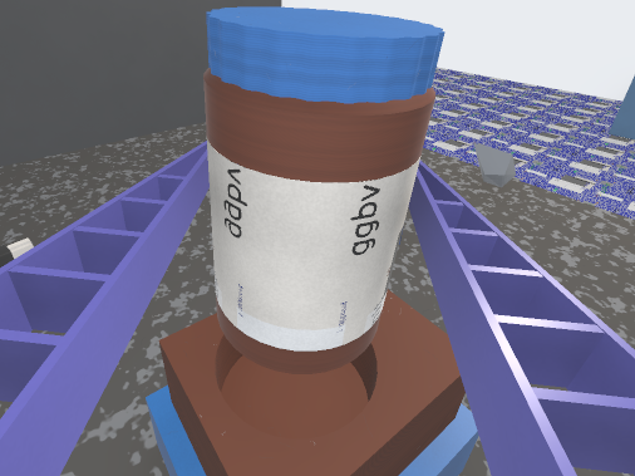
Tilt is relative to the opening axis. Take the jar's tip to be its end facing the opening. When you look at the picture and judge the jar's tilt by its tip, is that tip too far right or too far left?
The tip is too far left.

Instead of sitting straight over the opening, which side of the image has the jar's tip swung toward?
Left

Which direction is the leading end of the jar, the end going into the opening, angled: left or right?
left

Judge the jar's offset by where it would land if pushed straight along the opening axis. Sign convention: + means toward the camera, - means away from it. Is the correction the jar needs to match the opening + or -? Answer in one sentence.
The correction is +.

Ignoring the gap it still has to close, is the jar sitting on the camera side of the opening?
No
